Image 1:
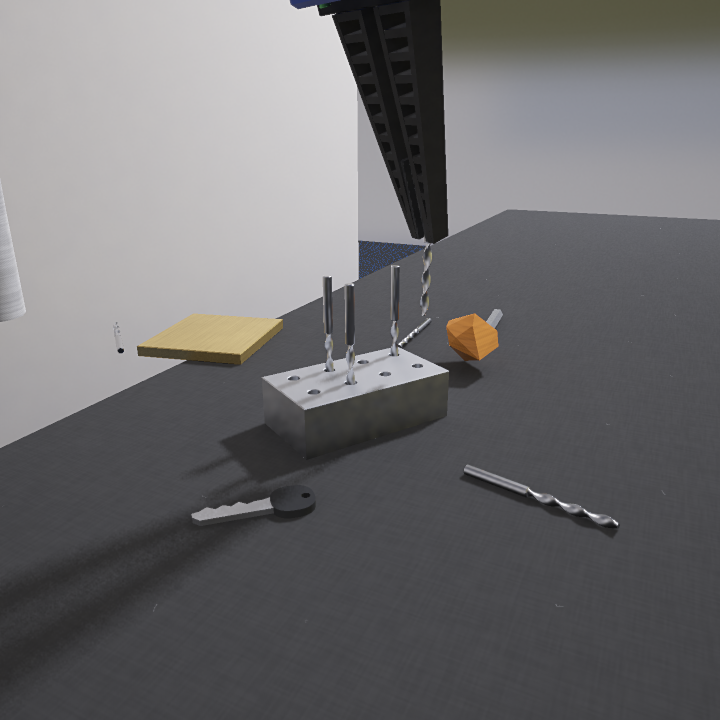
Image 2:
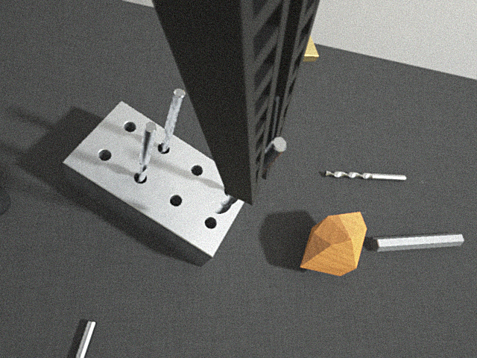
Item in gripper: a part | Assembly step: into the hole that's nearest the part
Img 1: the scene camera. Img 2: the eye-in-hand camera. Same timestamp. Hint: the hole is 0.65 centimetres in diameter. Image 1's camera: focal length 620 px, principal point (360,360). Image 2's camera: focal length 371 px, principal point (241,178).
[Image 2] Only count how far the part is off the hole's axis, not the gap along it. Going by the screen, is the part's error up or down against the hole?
The error is down on the screen.
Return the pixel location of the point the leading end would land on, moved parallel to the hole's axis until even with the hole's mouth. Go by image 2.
(204,230)
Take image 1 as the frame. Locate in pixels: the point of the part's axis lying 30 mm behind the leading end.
(427,259)
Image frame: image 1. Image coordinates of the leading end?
(423,314)
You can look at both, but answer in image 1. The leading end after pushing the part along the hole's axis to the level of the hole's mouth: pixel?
(422,369)
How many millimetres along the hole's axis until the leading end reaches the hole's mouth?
31 mm
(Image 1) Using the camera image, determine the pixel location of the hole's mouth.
(417,365)
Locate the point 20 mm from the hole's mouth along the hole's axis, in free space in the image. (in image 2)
(220,210)
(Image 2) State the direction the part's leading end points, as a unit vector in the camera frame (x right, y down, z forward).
[-0.30, 0.36, 0.88]
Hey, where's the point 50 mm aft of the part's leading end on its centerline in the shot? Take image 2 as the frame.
(256,170)
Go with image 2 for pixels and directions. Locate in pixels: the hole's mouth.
(210,222)
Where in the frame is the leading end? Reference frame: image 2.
(219,211)
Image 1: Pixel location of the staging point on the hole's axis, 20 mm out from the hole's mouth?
(418,331)
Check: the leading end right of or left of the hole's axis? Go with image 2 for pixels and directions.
left
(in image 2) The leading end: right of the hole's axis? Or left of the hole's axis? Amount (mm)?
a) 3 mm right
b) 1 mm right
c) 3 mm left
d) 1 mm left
c
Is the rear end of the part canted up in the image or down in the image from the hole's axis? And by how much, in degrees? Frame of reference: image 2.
down, 2°
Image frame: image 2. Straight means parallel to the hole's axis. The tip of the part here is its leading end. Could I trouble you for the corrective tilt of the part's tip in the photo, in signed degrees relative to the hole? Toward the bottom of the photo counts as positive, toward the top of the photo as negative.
+2°
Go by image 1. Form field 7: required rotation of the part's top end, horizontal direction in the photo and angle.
Left, 2°
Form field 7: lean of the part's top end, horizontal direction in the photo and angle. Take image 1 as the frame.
Right, 2°
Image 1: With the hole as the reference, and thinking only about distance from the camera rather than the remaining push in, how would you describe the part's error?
Closer to the camera than the target
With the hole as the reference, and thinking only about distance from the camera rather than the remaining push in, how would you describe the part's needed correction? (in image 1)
Further from the camera
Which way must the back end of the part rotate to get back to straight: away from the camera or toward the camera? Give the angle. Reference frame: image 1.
Away from the camera, 2°
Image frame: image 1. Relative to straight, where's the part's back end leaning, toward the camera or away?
It's leaning toward the camera.
